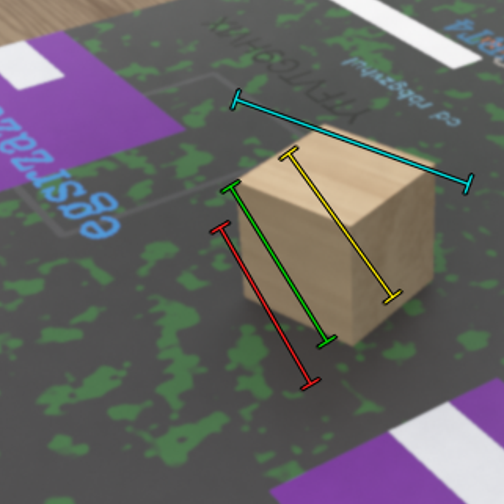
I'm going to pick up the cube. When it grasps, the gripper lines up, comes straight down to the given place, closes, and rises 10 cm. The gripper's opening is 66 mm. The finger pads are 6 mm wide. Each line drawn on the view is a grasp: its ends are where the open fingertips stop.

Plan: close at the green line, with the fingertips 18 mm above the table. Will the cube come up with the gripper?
No
